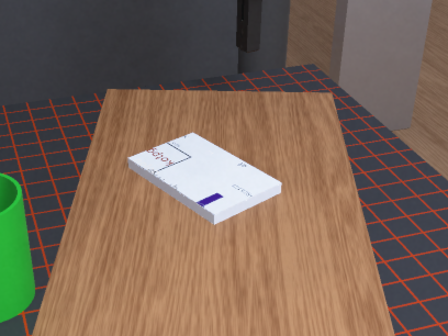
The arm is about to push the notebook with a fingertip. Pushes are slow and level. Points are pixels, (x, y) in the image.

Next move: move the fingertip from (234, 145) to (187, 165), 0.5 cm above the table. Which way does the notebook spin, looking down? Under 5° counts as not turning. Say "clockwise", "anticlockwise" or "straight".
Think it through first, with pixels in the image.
In the image, it goes mostly left.
The center of mass is at (202, 174).
The push's line passes above the center of mass.
Pushing left, above the center of mass, turns it counterclockwise.
Answer: anticlockwise
